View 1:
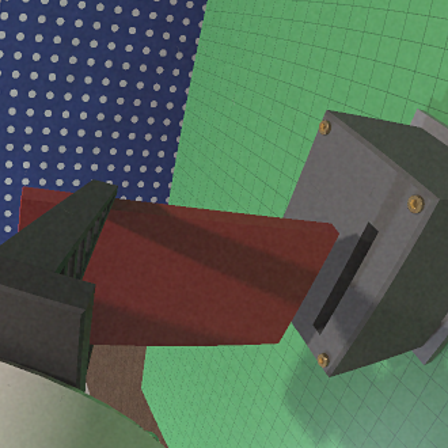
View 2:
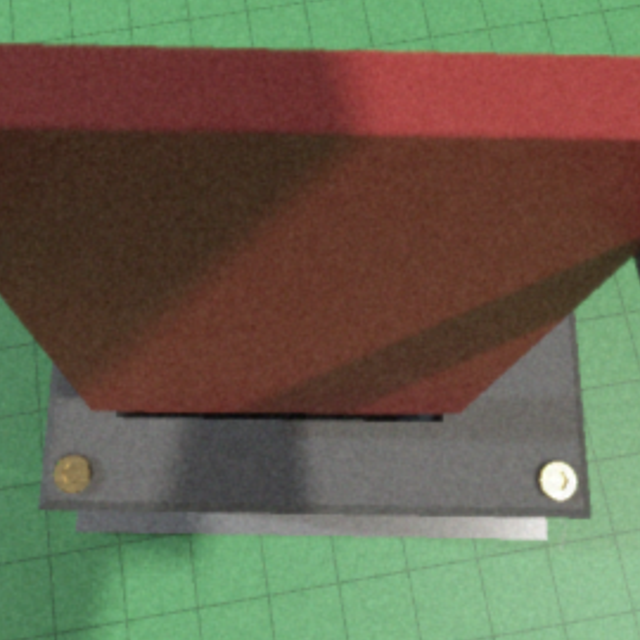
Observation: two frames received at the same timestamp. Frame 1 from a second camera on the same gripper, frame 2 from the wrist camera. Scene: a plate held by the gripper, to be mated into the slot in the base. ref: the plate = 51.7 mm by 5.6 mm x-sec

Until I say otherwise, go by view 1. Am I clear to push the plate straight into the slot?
No. Tilt the plate's back end 7.0° toward the bottom of the picture and 2.6° toward the viewer, pivoting on its tip. Then slide it straight in.
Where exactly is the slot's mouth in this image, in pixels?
[343, 283]
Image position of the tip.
[304, 288]
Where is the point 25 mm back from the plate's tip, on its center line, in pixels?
[239, 287]
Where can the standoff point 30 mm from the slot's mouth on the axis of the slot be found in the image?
[277, 292]
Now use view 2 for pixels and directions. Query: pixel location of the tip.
[277, 392]
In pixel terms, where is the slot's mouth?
[280, 400]
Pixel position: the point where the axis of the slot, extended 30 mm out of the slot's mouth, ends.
[275, 386]
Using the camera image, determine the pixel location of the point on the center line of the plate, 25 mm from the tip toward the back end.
[282, 352]
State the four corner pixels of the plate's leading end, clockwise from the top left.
[95, 370], [456, 374], [459, 414], [92, 411]
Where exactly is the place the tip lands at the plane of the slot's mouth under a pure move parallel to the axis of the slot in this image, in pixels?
[279, 400]
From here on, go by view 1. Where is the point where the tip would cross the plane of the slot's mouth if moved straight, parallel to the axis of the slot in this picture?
[343, 283]
